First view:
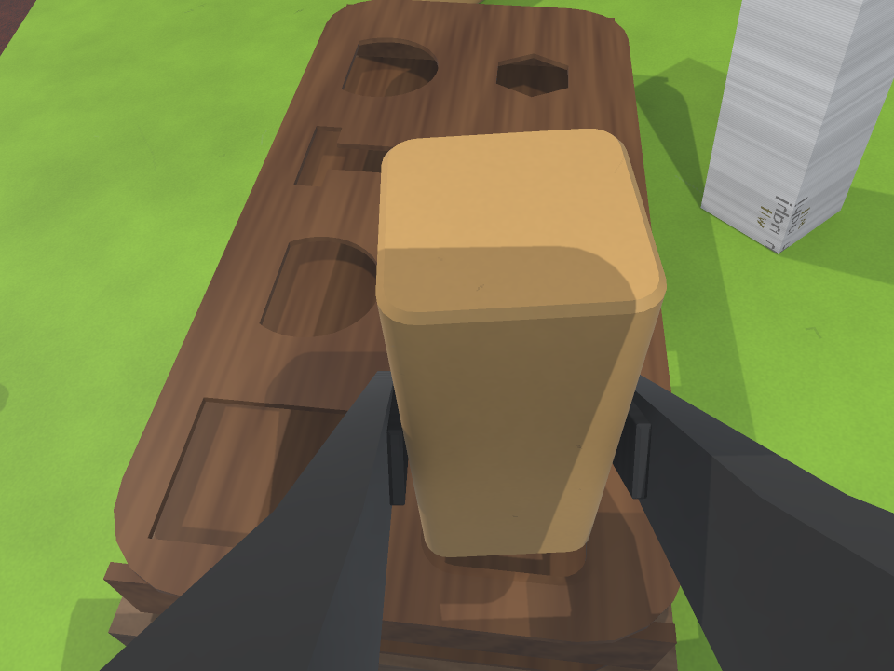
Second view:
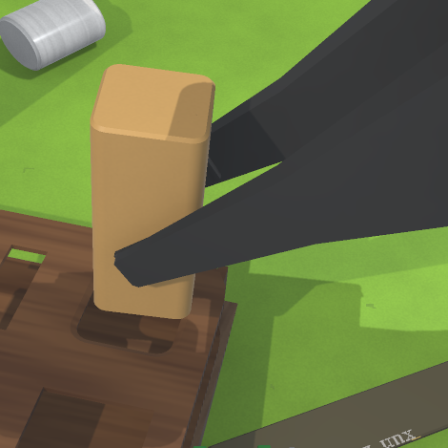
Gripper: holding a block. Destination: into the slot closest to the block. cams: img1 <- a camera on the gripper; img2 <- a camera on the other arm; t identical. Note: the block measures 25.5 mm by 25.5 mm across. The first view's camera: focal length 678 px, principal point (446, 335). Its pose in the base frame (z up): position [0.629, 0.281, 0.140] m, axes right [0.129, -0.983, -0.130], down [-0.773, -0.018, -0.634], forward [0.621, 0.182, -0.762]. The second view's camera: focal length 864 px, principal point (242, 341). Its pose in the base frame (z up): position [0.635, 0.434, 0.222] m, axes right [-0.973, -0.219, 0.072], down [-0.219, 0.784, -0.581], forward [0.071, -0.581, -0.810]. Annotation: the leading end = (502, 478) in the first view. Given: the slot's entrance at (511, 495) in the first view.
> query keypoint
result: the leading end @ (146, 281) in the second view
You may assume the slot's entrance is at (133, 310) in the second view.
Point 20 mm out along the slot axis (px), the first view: (520, 439)
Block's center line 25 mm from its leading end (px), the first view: (505, 395)
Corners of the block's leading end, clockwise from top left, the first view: (427, 418), (565, 411), (587, 547), (429, 555)
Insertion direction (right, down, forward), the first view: [0.00, 0.63, 0.78]
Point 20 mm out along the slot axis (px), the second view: (134, 257)
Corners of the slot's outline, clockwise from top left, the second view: (101, 270), (191, 288), (168, 354), (72, 334)
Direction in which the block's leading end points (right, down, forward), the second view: [-0.12, 0.64, 0.76]
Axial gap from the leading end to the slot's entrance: 15 mm
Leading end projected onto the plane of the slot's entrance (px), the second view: (146, 319)
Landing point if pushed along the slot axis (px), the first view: (496, 516)

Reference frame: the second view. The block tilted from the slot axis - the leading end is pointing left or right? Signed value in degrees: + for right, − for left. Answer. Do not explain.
-1

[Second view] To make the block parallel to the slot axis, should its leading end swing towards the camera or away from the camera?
Towards

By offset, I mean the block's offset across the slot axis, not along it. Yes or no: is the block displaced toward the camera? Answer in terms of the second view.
Yes

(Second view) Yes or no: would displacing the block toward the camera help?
No

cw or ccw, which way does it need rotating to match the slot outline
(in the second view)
cw

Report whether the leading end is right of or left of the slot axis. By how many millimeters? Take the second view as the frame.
4 mm right

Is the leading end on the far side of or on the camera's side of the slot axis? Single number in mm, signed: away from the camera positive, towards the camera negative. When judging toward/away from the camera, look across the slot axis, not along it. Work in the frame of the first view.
-4
